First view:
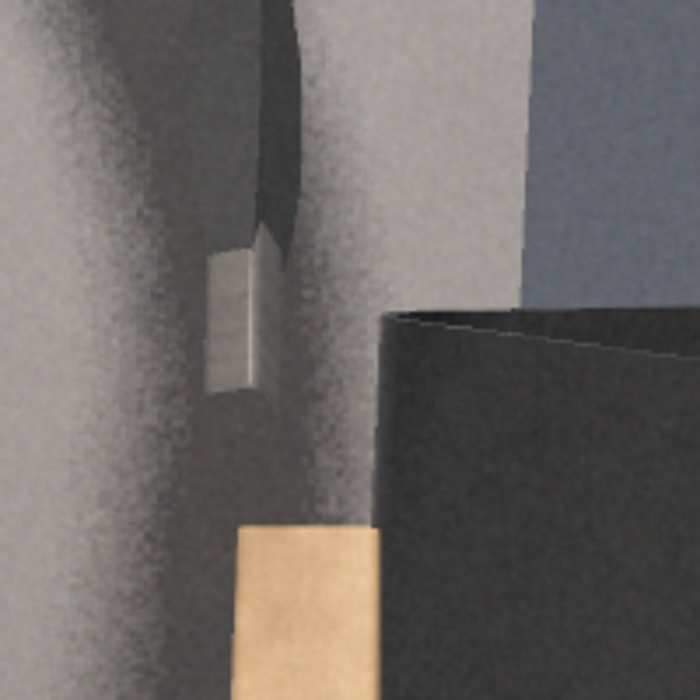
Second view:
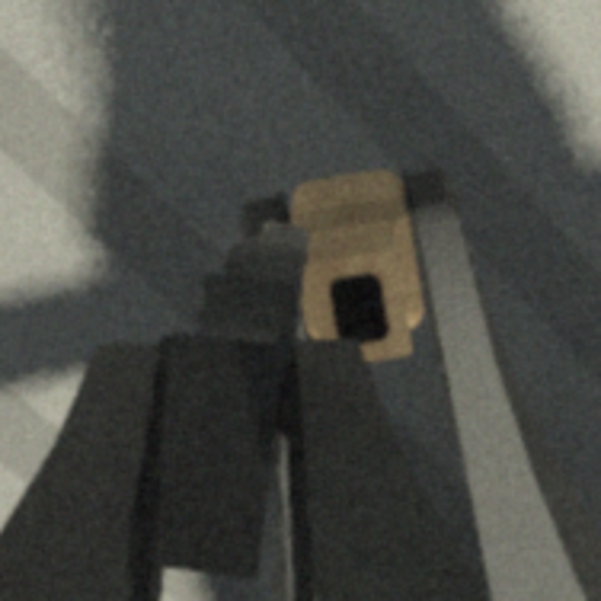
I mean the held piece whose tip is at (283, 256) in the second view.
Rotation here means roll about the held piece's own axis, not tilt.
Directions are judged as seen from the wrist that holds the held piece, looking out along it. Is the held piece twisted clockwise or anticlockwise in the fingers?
Clockwise
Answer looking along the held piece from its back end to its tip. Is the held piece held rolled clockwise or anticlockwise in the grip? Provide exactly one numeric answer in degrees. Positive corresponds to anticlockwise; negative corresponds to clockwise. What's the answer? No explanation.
-8
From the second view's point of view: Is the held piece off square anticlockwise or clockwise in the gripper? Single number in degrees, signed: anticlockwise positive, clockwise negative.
-8
